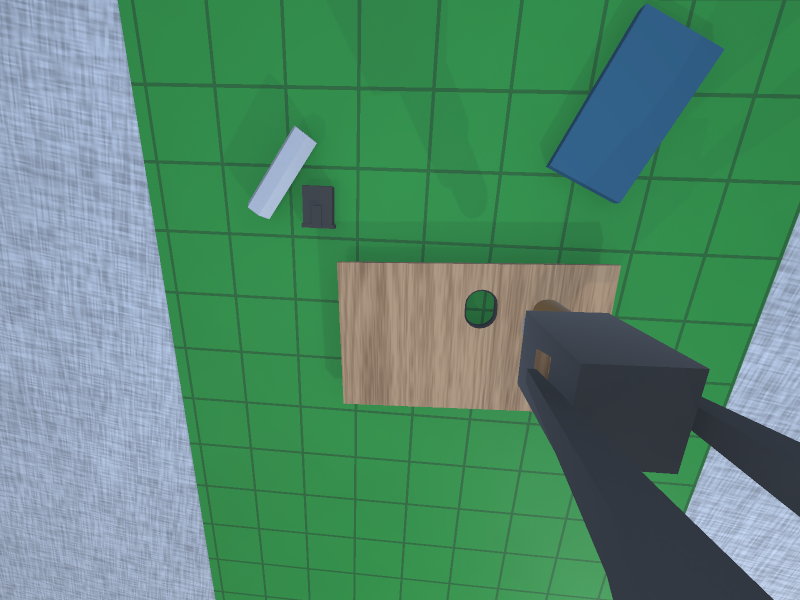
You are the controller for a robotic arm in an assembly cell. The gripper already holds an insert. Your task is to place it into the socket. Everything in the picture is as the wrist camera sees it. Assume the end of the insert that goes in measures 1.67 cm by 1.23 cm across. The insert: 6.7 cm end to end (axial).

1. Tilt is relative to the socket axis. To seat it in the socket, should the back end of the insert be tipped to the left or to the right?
right
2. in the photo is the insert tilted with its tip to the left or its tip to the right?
right
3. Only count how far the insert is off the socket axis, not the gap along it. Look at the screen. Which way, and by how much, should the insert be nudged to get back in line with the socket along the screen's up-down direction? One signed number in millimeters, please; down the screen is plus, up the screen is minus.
-1.8 mm
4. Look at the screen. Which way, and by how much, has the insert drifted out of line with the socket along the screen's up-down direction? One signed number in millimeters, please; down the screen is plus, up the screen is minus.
+1.8 mm
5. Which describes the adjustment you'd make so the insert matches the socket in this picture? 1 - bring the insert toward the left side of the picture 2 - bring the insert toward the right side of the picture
1
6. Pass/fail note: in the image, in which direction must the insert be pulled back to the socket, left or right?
Left
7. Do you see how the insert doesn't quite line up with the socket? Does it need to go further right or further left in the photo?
It needs to go further left.
